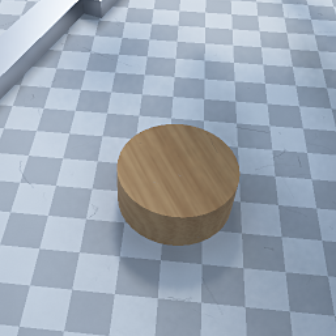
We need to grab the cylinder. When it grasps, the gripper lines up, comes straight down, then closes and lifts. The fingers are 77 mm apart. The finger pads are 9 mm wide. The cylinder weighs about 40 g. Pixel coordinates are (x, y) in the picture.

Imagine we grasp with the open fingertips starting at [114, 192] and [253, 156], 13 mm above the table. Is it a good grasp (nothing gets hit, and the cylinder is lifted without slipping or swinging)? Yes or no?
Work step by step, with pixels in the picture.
Way in: clear.
The fingers overlap it by 11 mm from their tips.
Width at the pads: 59 mm
Once gripped, the pads press on it head-on.
Weight: about 40 g
Center of mass: [176, 182], 3 mm horizontally from the middle of where it's gripped
The pads can hold that.
Answer: Yes
